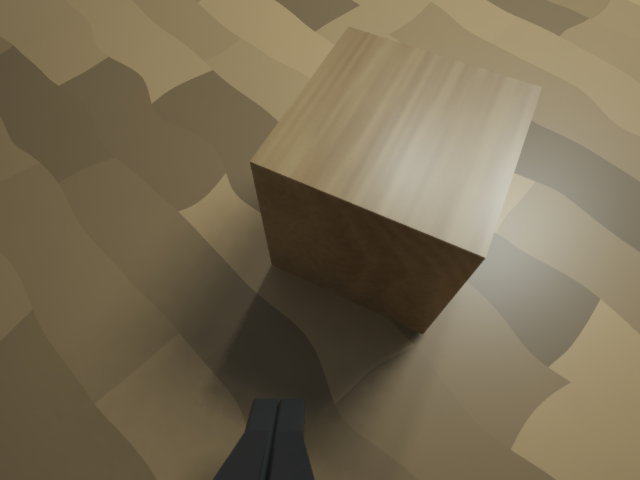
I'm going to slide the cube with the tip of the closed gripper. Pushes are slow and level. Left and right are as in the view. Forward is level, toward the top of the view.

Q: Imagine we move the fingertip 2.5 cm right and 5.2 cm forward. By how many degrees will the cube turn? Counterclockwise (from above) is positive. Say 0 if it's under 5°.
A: 0

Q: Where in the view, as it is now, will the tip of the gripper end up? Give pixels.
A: (360, 245)

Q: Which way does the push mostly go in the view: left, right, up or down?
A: up

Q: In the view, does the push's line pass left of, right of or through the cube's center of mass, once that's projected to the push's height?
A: Through it

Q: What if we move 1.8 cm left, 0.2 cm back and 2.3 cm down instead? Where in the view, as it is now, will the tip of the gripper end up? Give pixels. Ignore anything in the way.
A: (228, 426)
